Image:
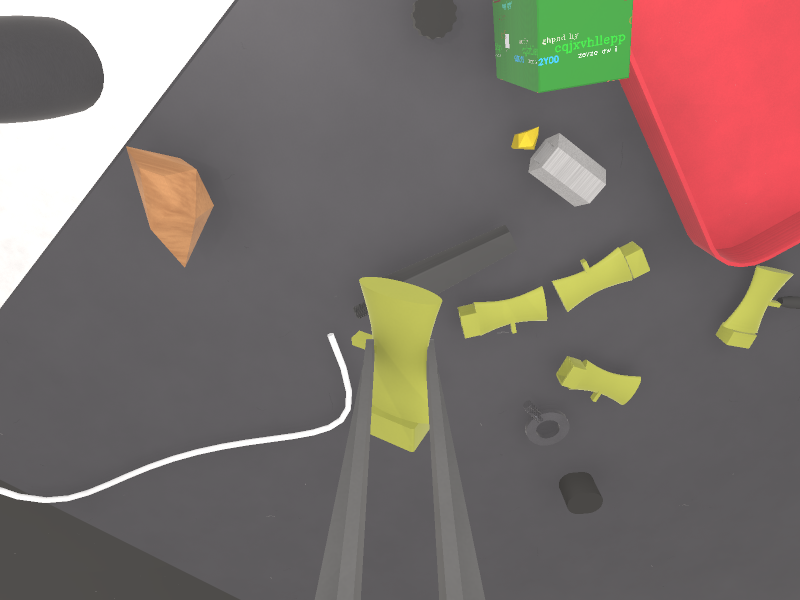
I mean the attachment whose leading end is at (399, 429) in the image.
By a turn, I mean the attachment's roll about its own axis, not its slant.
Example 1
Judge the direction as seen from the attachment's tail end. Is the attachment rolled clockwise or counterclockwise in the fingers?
Clockwise
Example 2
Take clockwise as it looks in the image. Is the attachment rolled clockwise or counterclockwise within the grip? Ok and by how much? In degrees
29° clockwise
